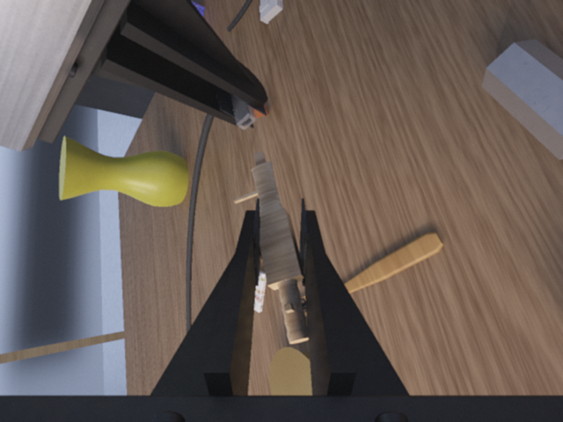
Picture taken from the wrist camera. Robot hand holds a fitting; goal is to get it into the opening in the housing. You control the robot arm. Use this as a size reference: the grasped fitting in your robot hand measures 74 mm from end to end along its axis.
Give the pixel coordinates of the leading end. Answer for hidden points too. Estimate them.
(258, 153)
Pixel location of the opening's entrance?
(246, 122)
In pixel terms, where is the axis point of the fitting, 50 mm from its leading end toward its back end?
(283, 263)
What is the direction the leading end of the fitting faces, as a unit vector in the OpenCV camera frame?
[-0.20, -0.83, 0.52]
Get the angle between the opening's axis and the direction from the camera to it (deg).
41°
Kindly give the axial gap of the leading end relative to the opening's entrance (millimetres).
11.4 mm
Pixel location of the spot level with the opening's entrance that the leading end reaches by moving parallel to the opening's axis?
(254, 134)
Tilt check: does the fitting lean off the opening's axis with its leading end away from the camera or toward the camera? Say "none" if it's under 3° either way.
none
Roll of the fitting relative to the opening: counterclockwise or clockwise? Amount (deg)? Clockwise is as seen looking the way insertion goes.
Hard to tell from this view: probably between 36° clockwise and 6° clockwise. A closer look or another angle would help.
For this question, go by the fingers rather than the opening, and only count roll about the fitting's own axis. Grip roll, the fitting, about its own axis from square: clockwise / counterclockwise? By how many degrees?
Unclear from this view: somewhere between 6° counterclockwise and 36° counterclockwise. I'd look again from closer, or from another side.
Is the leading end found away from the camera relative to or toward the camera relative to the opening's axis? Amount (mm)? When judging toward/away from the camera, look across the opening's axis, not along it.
away, 7.6 mm
